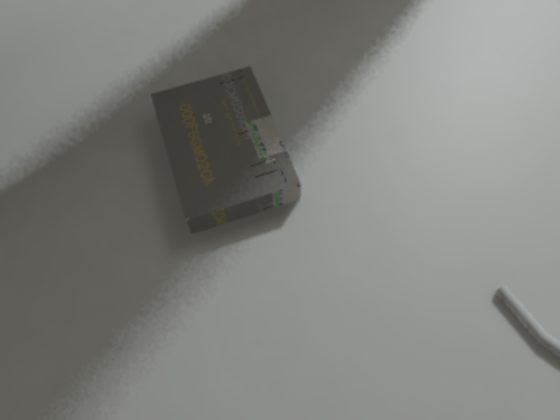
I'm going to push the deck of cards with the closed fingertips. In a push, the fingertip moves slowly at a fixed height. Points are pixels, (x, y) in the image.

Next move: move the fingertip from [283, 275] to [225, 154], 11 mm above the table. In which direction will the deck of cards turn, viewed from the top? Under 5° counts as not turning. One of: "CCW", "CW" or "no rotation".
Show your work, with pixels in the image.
In the image, it goes mostly up.
The center of mass is at [222, 144].
The push's line passes through the center of mass.
Pushing up, through the center of mass, slides it with almost no turn.
Answer: no rotation
